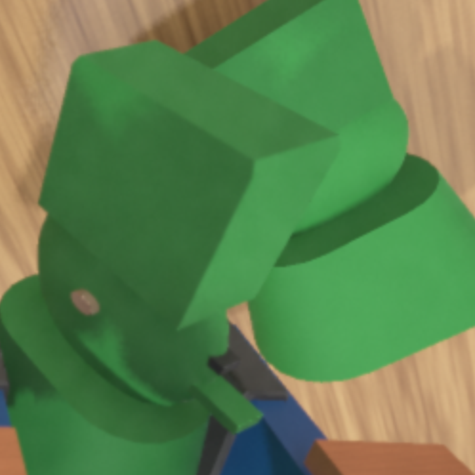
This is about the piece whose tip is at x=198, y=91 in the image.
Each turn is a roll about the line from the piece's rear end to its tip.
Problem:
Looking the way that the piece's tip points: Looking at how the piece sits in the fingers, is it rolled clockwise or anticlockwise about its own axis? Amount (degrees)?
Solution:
27 degrees clockwise

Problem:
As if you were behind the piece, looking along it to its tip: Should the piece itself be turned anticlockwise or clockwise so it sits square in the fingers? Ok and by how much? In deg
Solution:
27 degrees anticlockwise

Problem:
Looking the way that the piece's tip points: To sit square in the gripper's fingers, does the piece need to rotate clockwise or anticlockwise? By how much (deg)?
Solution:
27 degrees anticlockwise
